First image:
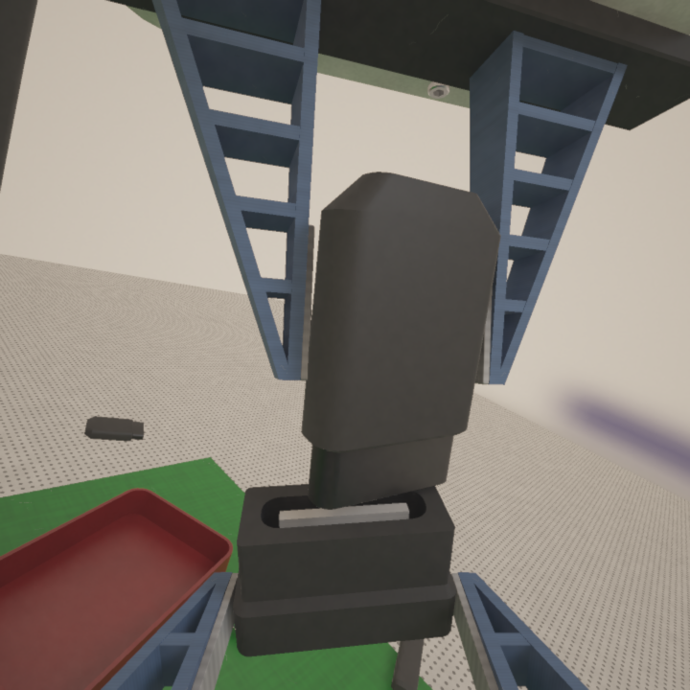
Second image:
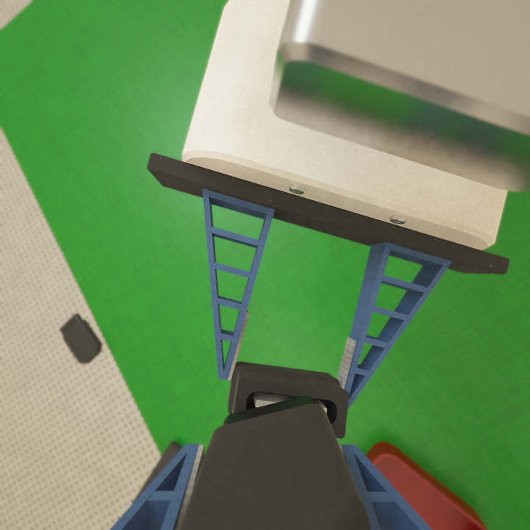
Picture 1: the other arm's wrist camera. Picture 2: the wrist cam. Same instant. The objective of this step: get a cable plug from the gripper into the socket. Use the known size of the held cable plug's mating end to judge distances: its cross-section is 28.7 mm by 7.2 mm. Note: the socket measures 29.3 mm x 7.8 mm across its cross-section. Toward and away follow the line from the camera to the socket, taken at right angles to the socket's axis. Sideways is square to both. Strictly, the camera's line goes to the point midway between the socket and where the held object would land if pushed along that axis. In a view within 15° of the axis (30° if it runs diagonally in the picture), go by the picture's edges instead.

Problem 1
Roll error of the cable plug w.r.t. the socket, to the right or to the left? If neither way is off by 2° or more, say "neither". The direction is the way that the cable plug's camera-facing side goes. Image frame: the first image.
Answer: Right
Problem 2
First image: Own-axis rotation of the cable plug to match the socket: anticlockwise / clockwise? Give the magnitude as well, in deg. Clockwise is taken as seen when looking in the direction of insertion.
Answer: Clockwise, 22.7°
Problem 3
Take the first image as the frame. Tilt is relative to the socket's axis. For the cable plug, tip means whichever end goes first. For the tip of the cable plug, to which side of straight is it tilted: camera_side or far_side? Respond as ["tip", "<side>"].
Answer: ["tip", "camera_side"]
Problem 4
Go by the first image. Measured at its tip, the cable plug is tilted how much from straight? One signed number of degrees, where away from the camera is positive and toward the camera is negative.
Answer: -7.6°
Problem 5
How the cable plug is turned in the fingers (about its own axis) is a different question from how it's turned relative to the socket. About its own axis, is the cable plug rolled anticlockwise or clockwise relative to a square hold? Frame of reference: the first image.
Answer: Anticlockwise
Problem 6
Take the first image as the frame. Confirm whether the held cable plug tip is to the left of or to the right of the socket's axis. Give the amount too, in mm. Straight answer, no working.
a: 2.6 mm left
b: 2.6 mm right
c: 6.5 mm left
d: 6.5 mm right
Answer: d
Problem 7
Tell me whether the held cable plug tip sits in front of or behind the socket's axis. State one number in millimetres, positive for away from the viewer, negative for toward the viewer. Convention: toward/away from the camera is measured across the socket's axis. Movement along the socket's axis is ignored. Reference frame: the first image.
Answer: 3.5
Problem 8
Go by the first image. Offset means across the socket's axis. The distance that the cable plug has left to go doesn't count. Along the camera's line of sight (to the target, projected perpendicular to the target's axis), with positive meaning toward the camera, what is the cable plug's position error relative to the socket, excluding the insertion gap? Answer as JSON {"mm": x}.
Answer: {"mm": -3.5}
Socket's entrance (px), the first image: x=344, y=507
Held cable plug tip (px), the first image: x=381, y=486
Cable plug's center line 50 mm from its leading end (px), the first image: x=419, y=201
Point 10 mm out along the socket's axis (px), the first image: x=345, y=459
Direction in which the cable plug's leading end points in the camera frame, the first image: [-0.11, 0.97, 0.20]
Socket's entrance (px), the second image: x=292, y=408
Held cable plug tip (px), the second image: x=270, y=416
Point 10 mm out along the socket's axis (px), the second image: x=298, y=419
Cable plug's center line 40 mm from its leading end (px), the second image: x=271, y=513
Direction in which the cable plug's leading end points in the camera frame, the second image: [0.01, 0.03, 1.00]
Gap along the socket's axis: 2.2 mm
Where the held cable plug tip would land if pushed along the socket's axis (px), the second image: x=269, y=413
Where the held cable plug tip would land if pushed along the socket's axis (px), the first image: x=380, y=496
